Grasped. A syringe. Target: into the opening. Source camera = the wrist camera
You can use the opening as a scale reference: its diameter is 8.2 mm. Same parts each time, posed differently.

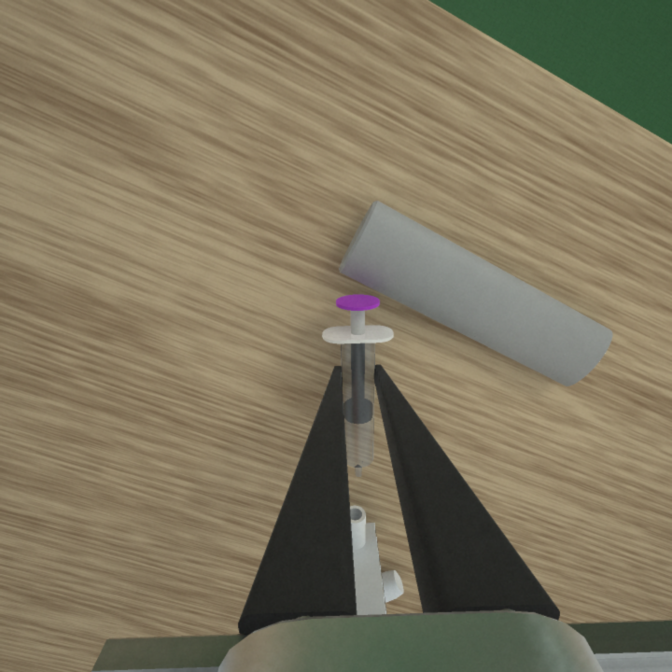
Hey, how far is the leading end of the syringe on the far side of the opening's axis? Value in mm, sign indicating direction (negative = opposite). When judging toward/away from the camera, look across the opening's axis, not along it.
1.2
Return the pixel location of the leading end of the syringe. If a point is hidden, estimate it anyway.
(358, 474)
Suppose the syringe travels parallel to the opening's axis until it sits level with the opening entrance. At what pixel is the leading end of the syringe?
(358, 512)

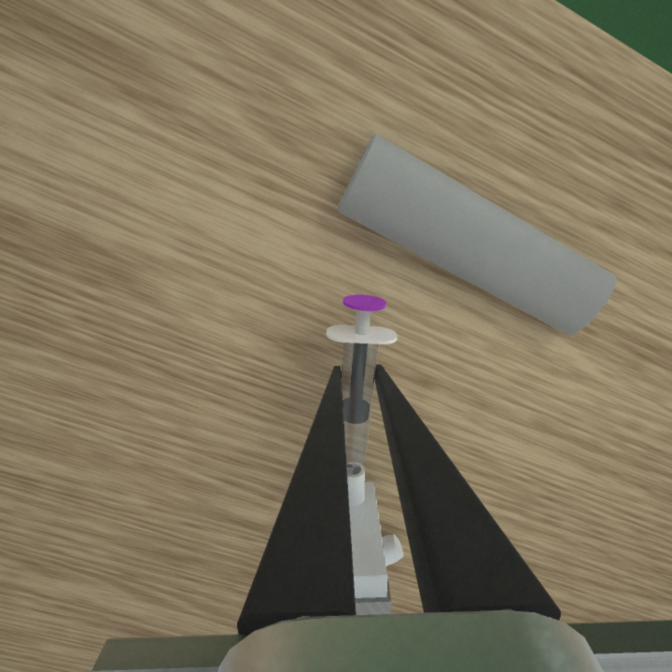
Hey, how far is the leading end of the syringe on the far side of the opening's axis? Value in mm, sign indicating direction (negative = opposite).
-5.4
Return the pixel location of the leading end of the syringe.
(348, 474)
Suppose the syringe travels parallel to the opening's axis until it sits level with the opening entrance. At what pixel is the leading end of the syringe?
(348, 476)

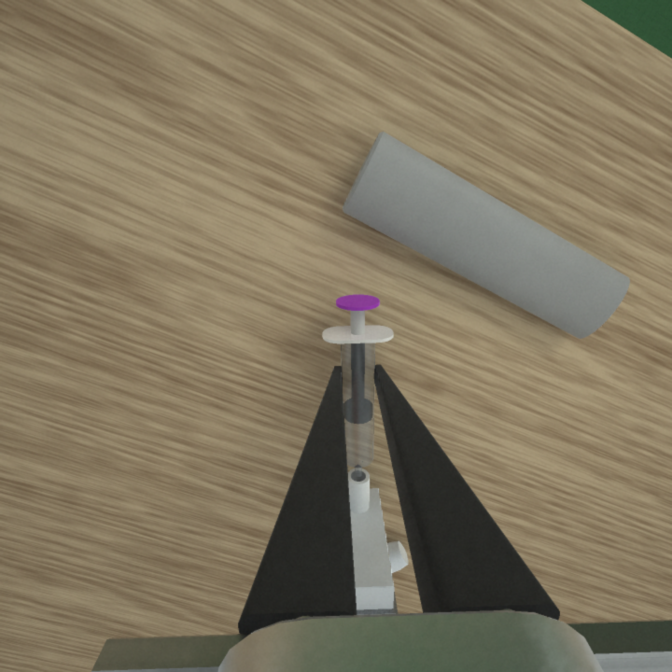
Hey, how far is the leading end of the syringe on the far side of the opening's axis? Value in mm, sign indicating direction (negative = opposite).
0.0
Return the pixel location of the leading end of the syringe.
(358, 474)
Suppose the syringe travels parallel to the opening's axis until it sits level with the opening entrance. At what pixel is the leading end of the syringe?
(358, 475)

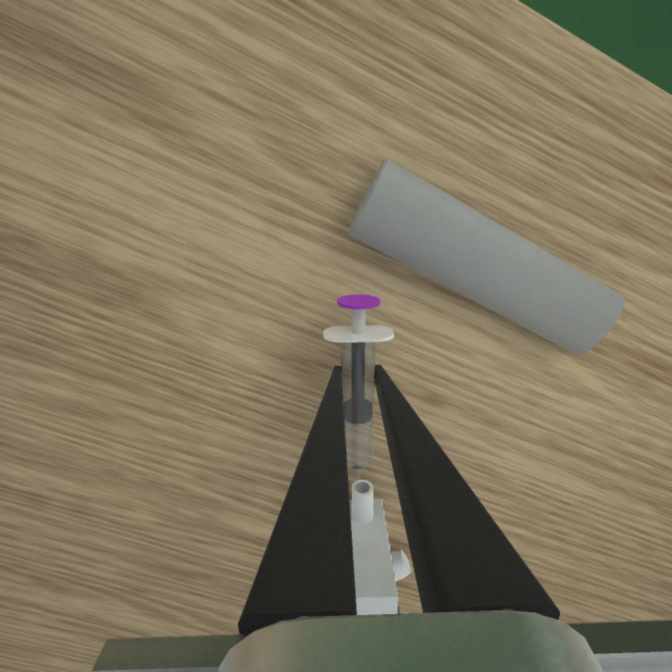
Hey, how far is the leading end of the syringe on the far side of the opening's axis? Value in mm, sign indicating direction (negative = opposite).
-3.7
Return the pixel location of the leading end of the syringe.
(357, 476)
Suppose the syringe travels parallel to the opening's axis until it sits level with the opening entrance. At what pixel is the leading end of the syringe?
(357, 492)

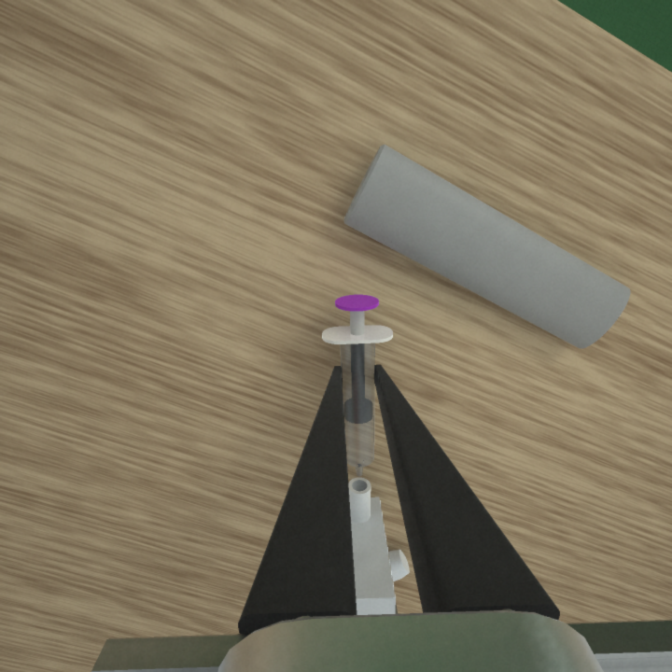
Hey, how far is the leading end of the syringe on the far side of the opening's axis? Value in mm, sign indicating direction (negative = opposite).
2.5
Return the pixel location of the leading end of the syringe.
(359, 473)
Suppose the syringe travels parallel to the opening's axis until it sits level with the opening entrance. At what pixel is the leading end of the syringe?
(359, 482)
